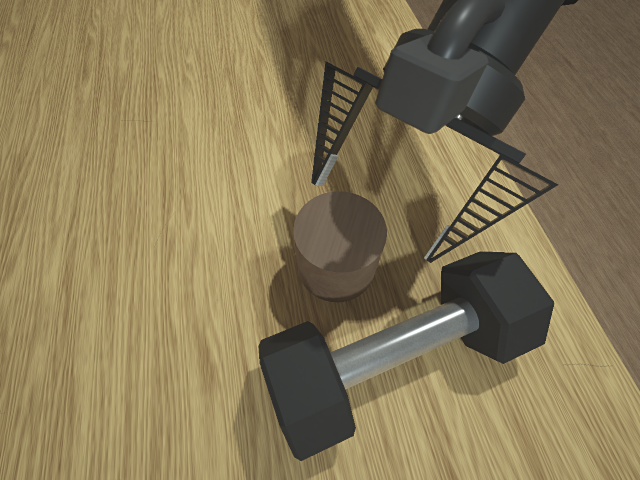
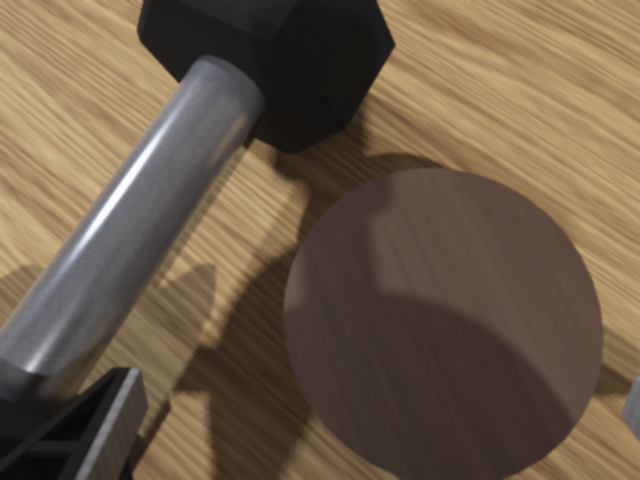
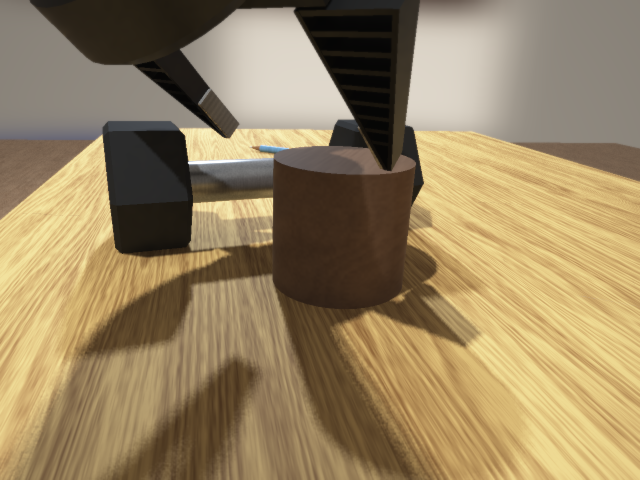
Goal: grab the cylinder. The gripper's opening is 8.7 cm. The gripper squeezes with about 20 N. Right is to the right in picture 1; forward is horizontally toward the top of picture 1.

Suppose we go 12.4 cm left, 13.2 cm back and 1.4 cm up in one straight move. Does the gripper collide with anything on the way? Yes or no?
No
